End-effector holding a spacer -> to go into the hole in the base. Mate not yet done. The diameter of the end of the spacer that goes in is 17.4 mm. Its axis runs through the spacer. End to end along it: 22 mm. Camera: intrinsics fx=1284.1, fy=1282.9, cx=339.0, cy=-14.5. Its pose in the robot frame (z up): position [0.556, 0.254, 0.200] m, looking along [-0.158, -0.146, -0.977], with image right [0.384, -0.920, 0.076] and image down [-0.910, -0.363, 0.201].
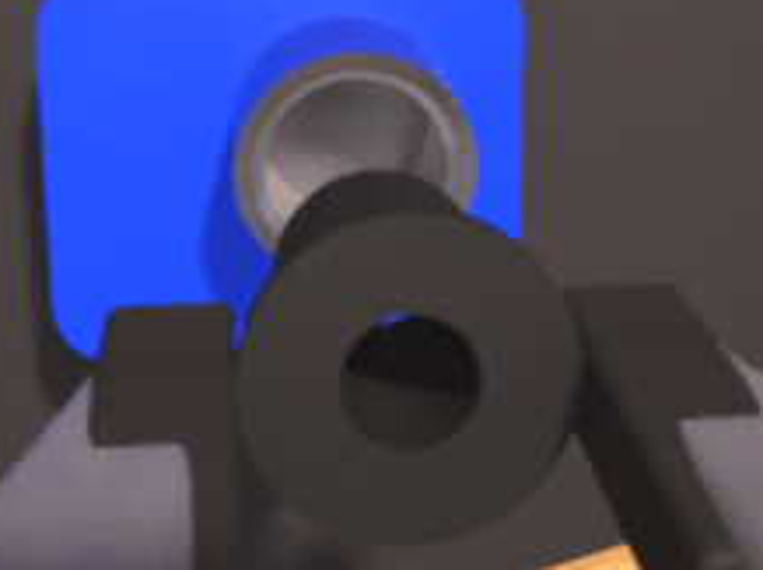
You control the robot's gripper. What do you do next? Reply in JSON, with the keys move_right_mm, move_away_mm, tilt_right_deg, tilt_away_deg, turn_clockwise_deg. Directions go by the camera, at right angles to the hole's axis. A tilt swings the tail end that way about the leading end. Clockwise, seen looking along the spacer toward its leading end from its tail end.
{"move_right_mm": 0.4, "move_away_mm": -1.7, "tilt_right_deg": -1, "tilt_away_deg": 4, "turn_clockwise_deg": 0}

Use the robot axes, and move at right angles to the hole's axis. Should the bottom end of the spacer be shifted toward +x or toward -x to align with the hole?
+x

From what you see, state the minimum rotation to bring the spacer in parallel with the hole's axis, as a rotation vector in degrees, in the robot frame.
[2, -4, 0]

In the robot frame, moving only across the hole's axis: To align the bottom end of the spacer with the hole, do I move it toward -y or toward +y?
+y

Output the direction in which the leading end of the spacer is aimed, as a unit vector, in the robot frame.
[-0.07, -0.03, -1.00]

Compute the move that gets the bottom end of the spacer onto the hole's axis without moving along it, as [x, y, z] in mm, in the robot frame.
[1.6, 0.7, 0.0]
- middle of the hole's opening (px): (356, 170)
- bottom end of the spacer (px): (377, 269)
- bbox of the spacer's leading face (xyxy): [274, 169, 478, 367]
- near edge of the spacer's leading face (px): (352, 172)
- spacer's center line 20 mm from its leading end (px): (407, 370)
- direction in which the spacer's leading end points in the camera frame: [-0.07, -0.13, 0.99]
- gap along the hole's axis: 19 mm
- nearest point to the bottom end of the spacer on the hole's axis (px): (377, 250)
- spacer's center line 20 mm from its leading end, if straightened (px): (407, 390)
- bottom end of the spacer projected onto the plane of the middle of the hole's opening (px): (356, 187)
